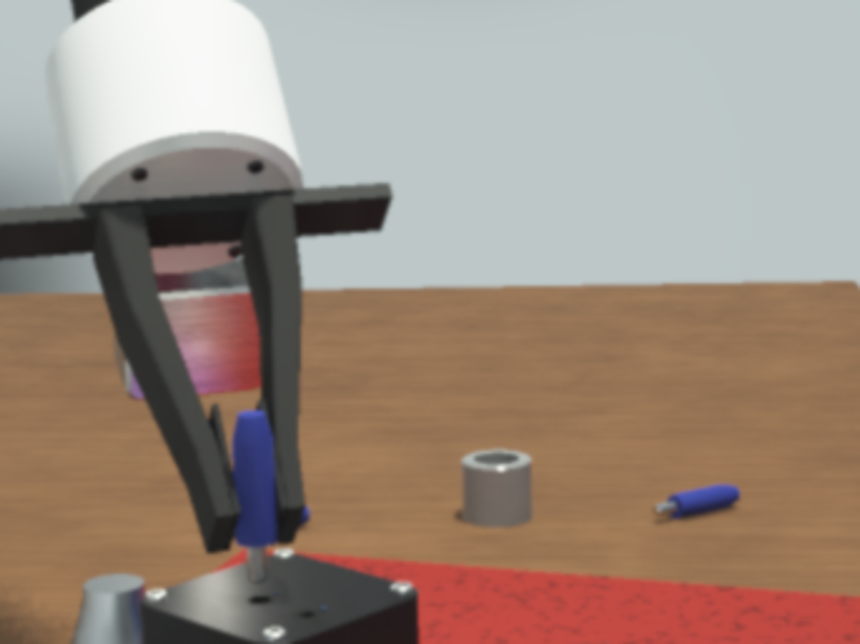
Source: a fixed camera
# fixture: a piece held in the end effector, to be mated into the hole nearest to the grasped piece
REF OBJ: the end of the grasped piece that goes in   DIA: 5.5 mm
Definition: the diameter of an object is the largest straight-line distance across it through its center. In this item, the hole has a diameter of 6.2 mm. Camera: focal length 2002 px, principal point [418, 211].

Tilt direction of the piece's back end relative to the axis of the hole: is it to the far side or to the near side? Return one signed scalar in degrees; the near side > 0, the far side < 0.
0

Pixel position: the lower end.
[258, 580]

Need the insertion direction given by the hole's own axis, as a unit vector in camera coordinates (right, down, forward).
[0.03, 0.99, 0.14]

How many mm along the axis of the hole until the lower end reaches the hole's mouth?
5.3 mm

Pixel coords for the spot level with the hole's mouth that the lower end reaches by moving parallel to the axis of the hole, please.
[259, 599]

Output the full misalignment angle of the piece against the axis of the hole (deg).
0
